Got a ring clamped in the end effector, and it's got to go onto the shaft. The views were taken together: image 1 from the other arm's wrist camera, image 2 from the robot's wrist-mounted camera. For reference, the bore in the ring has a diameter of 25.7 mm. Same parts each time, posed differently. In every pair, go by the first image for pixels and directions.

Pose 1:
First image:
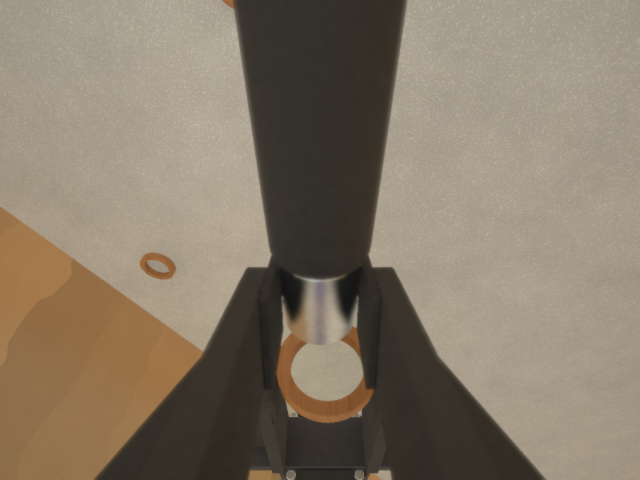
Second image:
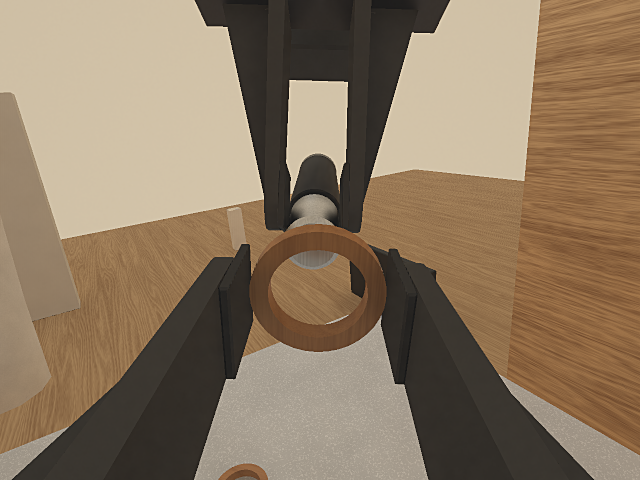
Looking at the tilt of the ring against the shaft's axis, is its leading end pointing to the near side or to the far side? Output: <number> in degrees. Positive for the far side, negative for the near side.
0
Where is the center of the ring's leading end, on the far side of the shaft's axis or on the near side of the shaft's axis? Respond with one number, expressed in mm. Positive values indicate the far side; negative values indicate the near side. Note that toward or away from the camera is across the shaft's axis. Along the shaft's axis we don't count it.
-0.7
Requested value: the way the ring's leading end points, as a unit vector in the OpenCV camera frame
[0.00, -0.68, -0.73]

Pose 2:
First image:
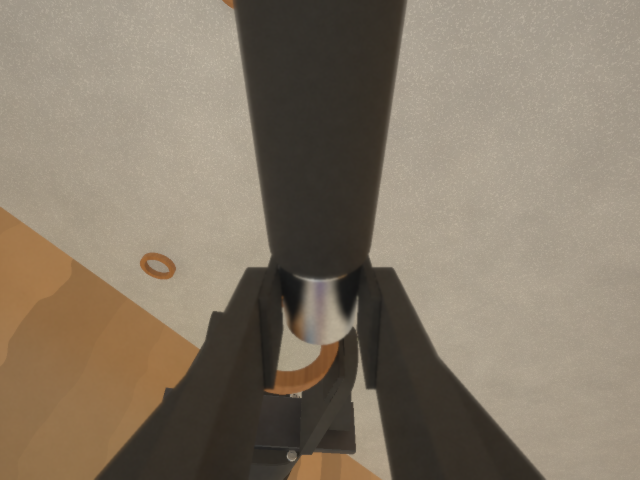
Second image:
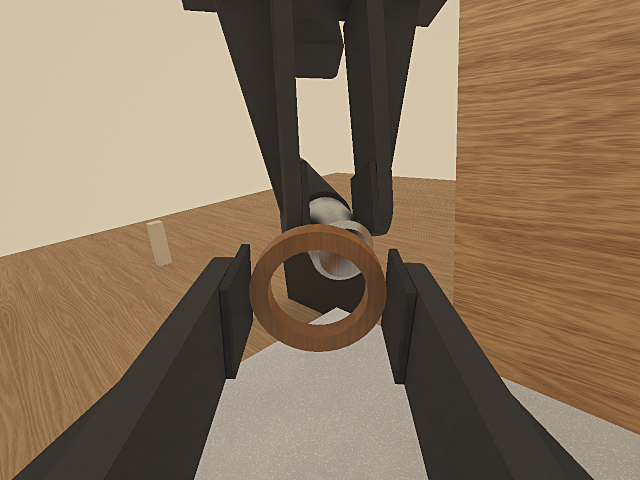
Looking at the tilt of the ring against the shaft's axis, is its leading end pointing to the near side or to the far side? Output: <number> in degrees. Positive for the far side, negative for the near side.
-2
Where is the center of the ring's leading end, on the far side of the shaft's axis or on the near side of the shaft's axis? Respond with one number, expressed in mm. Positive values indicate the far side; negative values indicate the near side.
+3.8
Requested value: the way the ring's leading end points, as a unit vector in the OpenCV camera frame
[0.21, -0.66, -0.73]

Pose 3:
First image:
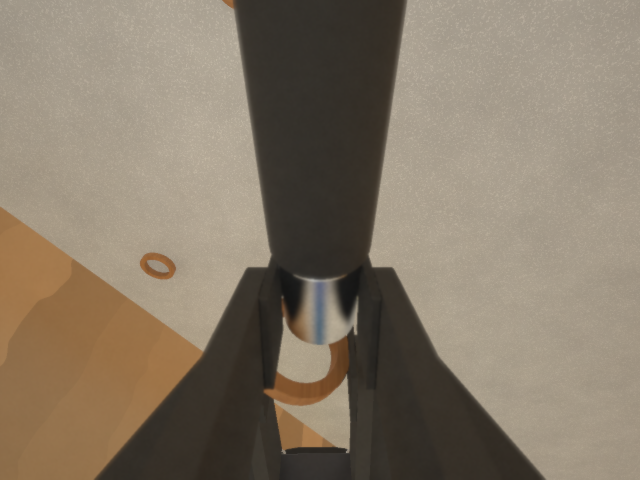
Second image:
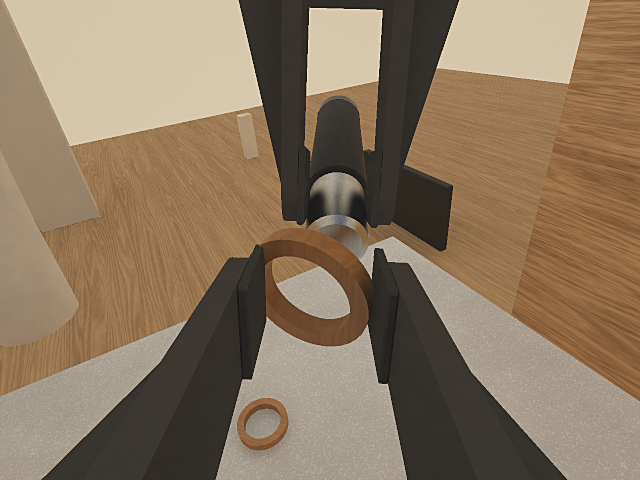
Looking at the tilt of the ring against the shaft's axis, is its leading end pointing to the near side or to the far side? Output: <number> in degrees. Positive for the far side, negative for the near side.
-1
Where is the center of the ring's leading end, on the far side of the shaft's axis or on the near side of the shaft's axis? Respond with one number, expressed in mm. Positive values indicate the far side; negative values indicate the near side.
+0.6
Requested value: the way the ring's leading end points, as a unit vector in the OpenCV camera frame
[0.37, -0.63, -0.68]

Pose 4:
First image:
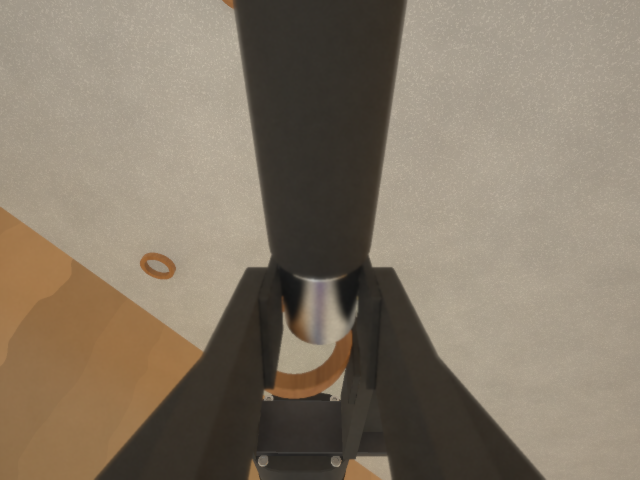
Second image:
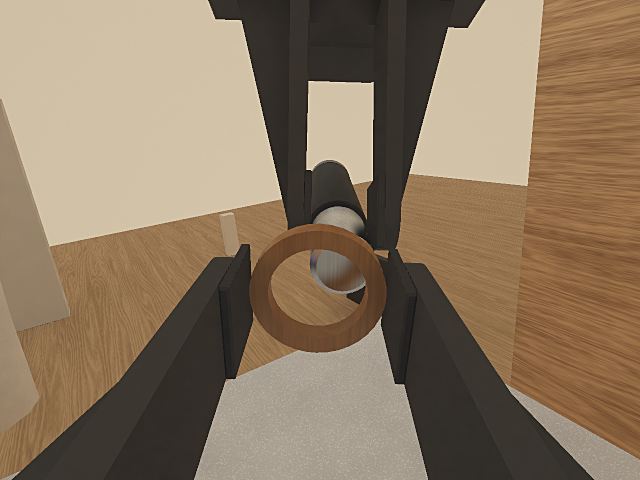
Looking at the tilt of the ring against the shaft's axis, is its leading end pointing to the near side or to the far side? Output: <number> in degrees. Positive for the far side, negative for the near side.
+1
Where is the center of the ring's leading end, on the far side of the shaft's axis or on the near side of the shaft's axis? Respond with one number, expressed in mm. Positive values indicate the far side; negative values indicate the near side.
+0.8
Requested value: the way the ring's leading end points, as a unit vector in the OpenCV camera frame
[0.03, -0.69, -0.72]

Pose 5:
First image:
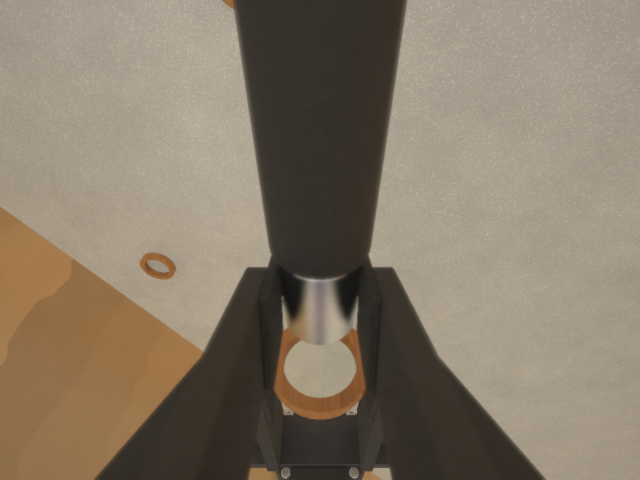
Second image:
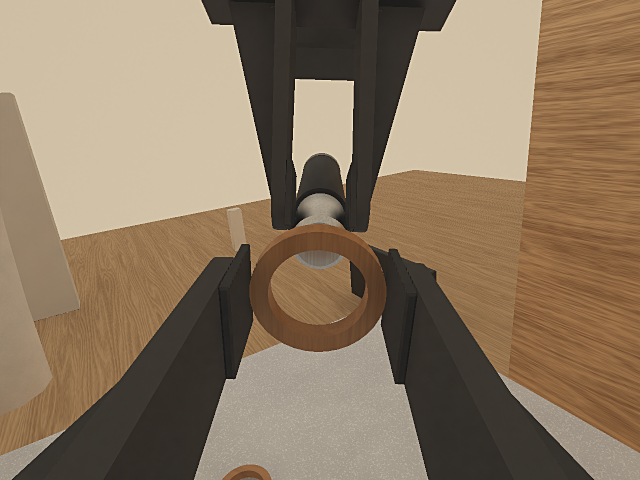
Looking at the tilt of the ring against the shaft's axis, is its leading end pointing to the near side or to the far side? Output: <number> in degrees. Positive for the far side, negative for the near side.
0
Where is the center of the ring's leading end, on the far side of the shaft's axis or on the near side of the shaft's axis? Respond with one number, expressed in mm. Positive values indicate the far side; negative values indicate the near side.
0.0
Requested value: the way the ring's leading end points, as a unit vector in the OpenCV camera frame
[0.00, -0.68, -0.73]

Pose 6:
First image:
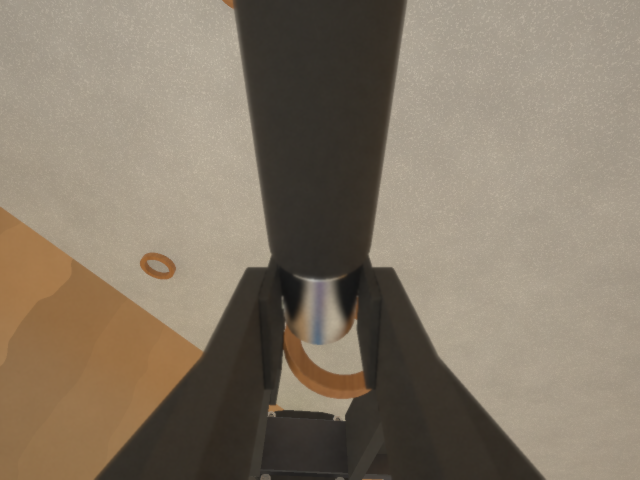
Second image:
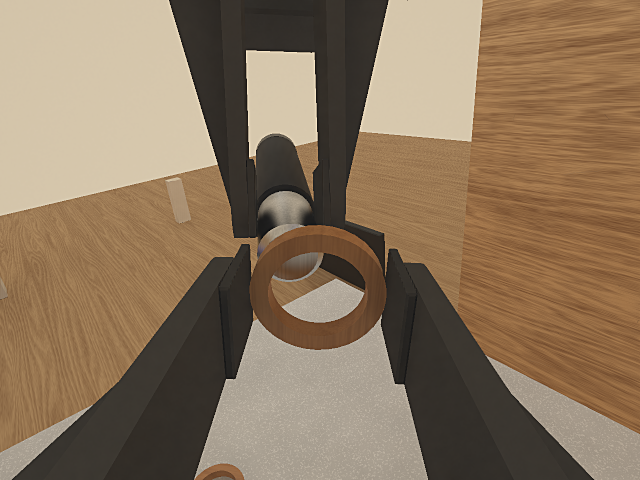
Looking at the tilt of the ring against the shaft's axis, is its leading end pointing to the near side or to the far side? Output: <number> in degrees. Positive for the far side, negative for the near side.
+2
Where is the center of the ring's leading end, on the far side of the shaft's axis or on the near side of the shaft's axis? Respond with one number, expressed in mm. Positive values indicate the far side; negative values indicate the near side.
+1.5
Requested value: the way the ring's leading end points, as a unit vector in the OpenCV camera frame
[0.16, -0.69, -0.70]
